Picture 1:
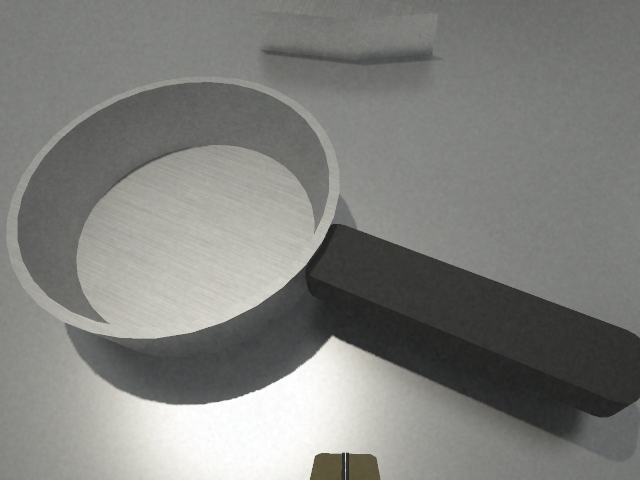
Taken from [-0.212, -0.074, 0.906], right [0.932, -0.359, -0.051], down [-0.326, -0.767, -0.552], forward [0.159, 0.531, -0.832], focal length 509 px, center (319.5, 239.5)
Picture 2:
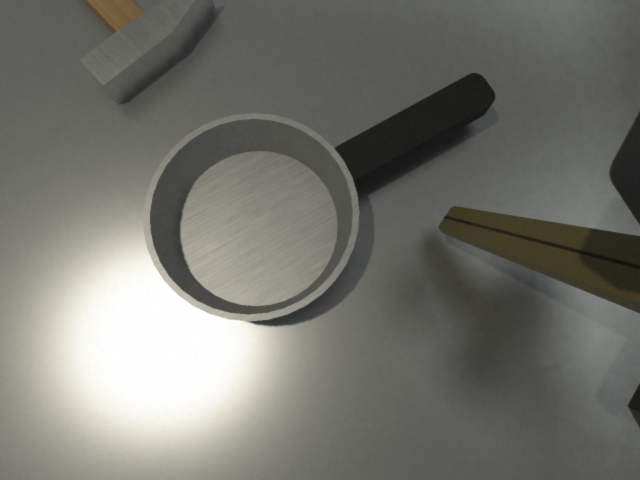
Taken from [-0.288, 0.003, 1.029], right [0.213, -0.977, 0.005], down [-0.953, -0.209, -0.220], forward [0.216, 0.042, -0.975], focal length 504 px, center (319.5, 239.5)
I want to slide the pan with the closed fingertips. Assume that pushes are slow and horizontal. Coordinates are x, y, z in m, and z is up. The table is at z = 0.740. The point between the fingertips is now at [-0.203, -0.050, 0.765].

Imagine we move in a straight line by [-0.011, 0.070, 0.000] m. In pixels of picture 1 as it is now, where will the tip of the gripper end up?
[233, 259]

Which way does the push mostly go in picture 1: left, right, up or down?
up

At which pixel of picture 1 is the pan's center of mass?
[212, 228]

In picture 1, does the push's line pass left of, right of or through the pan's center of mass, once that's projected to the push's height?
Through it

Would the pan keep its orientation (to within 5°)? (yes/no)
yes
